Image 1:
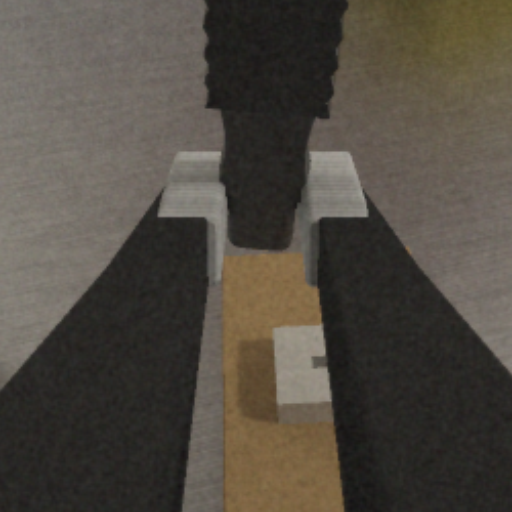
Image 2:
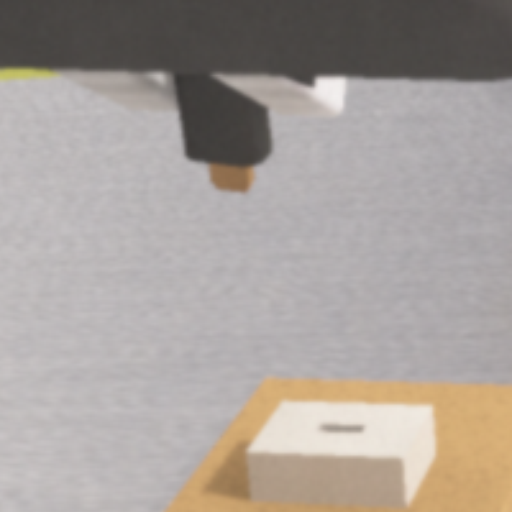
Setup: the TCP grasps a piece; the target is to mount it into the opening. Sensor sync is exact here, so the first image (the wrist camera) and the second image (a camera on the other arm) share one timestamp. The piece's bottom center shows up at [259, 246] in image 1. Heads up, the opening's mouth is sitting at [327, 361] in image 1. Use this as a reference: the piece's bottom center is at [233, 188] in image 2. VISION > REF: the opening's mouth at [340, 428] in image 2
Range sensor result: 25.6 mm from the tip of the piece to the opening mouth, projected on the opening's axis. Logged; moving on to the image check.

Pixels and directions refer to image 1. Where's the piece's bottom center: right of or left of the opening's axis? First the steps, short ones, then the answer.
Bottom at [259, 246], opening at [327, 361]
Gap along the axis ≈ 25.6 mm
Pushed straight in, it lands at [264, 354]
Its miss has a component of 63.7 px left
Scale that way ≈ 6.29 px/mm
Offset = 63.7 / 6.29 = 10.1 mm
=> Left

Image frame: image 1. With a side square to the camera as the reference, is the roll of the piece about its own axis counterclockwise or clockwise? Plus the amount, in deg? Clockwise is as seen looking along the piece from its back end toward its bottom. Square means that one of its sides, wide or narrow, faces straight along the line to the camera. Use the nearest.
Clockwise, 1 degree

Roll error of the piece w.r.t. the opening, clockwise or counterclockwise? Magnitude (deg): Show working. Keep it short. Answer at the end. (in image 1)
Across its bottom, its midline runs from [247, 245] to [270, 247]
Matched to the opening, that would run from [247, 246] to [270, 245]
So it's rolled about 7° clockwise
=> Clockwise, 7 degrees

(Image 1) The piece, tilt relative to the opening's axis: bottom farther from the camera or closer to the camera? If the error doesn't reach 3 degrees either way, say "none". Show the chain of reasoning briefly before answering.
If it were straight, the piece would be seen about 41° from end-on
It's seen about 26° from end-on
Its back end leans 41 - 26 = 15° closer to the camera, so its bottom points farther from the camera
=> Farther

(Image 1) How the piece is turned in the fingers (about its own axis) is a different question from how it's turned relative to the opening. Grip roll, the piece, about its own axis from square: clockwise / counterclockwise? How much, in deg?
Clockwise, 5 degrees

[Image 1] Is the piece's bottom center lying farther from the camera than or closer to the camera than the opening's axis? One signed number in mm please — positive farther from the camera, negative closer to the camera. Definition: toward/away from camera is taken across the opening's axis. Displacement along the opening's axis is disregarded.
1.3

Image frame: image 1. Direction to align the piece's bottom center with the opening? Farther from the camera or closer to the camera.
Closer
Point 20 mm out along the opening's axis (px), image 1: [330, 279]
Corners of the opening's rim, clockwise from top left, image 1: [311, 356], [342, 354], [344, 366], [312, 368]
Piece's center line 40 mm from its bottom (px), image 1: [270, 76]
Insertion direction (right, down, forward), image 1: [0.03, 0.80, 0.59]
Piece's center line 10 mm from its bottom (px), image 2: [222, 105]
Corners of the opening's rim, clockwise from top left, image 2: [320, 423], [366, 425], [361, 433], [315, 431]
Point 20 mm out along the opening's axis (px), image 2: [326, 247]
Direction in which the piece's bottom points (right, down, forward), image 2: [0.11, 0.84, 0.53]
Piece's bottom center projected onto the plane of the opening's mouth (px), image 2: [254, 418]

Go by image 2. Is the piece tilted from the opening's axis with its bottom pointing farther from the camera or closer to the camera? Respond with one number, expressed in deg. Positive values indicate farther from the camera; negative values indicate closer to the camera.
15
